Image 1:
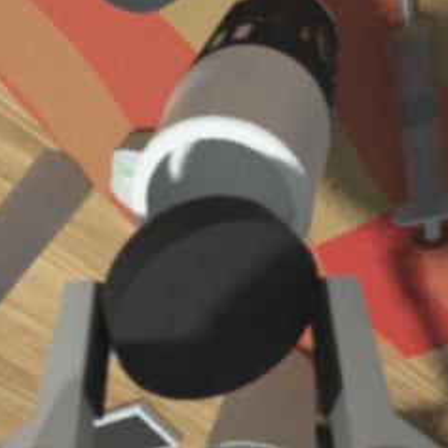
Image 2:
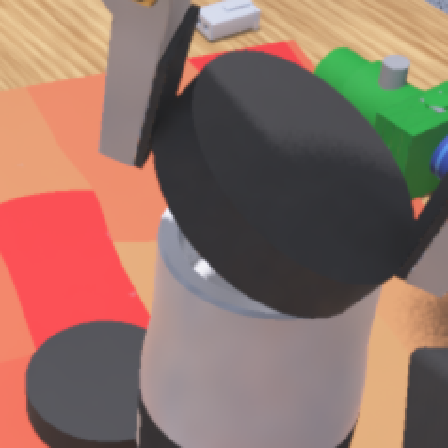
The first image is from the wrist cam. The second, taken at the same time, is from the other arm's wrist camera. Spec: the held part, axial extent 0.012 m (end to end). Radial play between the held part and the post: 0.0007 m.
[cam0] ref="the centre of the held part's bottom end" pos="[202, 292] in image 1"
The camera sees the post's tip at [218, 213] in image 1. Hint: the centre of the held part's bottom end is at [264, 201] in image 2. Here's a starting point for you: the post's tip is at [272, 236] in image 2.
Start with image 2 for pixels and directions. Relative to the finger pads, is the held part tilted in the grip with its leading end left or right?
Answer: left
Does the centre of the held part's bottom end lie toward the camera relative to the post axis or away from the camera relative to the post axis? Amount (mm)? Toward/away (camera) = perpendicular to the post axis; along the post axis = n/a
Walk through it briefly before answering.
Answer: Image 2: leading end at [264, 201], post at [272, 236]
Image 1: leading end at [202, 292], post at [218, 213]
Let g be the gap along the axis, d the offset away from image 2's camera, and s the offset to the right in image 2
s ≈ -2.5 mm
In image 2 it looks 6.3 mm out along the axis: 0.77 g + 0.64 d = 6.3
In image 1 it looks 18.9 mm out along the axis: 0.54 g - 0.74 d - 0.4 s = 18.9
Solving: g = 17.6 mm, d = -11.3 mm
So: 11.3 mm toward
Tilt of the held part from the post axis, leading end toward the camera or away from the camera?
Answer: away
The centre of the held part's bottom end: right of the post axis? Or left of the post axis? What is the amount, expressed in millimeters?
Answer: 2.5 mm left
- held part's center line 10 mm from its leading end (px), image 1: [217, 316]
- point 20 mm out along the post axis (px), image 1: [201, 259]
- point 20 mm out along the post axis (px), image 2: [284, 156]
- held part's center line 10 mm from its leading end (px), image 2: [299, 169]
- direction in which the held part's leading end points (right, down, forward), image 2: [-0.47, 0.46, 0.75]
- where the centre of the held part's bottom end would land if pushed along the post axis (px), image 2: [254, 271]
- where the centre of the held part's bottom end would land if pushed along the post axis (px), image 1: [216, 251]
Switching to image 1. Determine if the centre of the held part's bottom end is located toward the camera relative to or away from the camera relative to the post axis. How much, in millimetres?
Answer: 11.2 mm away
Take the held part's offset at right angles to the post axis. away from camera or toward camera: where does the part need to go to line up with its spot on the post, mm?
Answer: toward camera, 11.2 mm
